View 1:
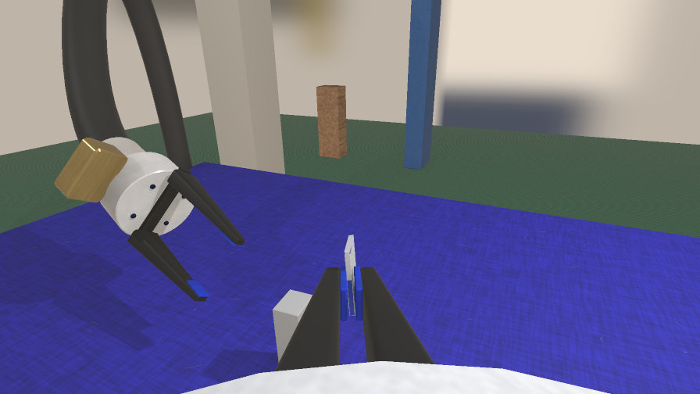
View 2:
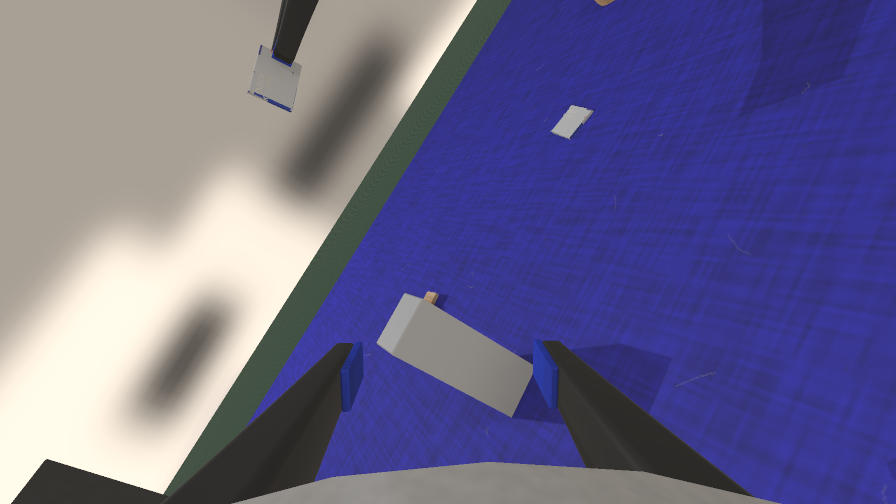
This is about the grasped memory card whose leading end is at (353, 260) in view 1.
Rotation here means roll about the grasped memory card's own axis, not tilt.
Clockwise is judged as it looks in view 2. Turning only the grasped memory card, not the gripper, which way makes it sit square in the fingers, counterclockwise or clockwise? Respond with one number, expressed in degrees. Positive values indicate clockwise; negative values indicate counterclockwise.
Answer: -4.2
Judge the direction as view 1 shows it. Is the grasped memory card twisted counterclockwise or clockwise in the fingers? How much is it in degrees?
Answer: counterclockwise, 4.2 degrees
